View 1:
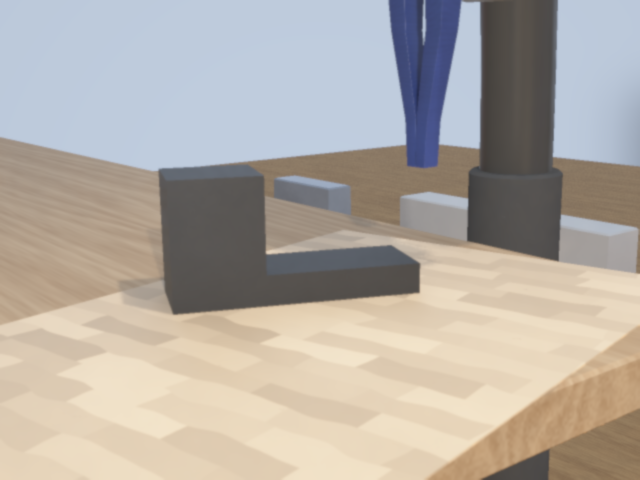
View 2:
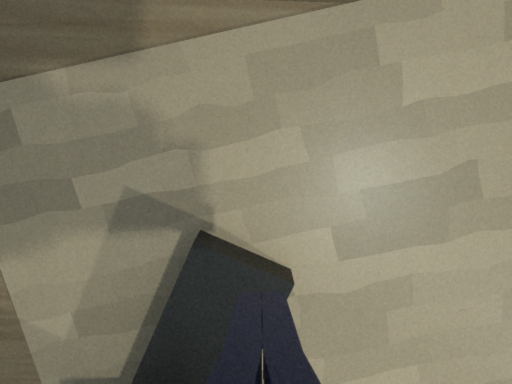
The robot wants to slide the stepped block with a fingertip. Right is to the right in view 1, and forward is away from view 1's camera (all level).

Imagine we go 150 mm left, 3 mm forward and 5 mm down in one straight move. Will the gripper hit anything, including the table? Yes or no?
Yes
